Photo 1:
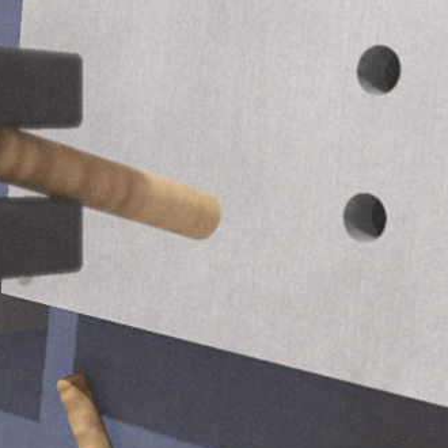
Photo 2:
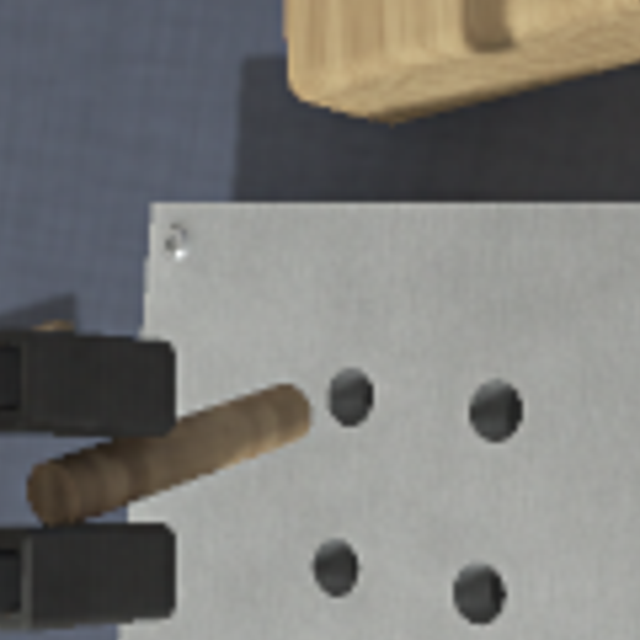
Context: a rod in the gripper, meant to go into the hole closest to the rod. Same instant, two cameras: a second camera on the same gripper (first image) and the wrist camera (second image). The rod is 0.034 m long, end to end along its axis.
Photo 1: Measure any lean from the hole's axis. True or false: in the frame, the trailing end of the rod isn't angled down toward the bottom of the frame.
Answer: True

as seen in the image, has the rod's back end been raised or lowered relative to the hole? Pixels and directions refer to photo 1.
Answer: it's been raised.

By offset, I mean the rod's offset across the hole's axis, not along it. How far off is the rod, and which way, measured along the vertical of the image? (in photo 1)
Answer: 1.2 mm toward the top

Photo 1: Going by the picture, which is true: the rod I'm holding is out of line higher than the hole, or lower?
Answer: higher

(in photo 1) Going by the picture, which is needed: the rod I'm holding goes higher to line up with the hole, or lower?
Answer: lower

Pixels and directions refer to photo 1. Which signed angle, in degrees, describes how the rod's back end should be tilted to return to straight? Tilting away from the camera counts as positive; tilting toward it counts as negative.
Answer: -2°

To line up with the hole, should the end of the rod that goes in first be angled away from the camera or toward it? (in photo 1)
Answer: away

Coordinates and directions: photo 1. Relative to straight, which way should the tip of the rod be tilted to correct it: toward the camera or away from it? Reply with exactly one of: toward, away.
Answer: away
